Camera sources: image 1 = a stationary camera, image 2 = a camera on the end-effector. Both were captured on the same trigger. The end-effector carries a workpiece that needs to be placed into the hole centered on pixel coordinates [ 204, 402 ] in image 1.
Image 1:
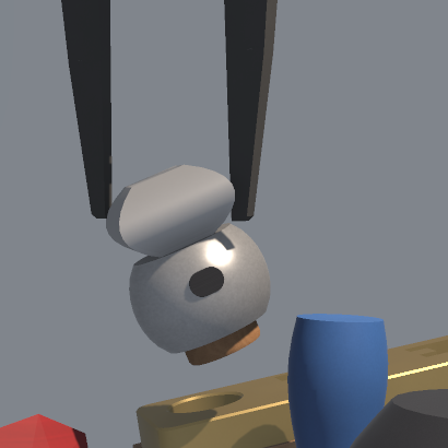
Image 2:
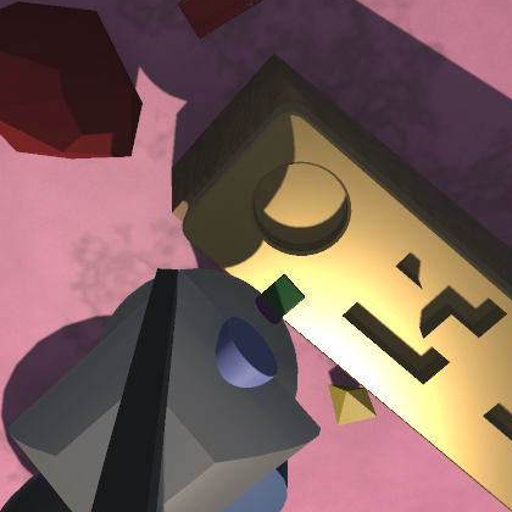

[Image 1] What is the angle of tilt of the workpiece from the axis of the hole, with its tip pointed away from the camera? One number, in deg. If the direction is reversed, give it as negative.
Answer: +1
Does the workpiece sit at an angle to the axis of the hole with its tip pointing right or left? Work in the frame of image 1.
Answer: right
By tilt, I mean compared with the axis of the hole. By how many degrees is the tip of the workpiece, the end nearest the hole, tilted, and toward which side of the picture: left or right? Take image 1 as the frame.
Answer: 13° to the right
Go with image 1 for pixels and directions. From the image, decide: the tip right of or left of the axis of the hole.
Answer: right
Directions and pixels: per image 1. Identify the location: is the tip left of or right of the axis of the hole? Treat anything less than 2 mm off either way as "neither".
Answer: right
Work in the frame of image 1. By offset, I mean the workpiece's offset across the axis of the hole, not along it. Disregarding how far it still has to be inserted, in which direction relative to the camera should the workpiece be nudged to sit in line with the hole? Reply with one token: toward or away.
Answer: away
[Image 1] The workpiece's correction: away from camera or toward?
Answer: Away from the camera.
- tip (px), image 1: (226,349)
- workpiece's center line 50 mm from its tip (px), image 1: (175,229)
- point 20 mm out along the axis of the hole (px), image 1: (197,353)
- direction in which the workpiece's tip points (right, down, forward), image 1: [0.38, 0.92, 0.01]
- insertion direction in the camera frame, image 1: [0.16, 0.99, -0.03]
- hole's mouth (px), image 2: (300,209)
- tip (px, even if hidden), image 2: (219,337)
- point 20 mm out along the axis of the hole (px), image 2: (300,233)
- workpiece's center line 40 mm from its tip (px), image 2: (180,393)
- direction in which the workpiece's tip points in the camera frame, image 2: [0.28, -0.08, 0.96]
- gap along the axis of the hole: 26 mm
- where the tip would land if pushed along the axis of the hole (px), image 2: (227,297)
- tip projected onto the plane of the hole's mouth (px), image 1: (236,416)
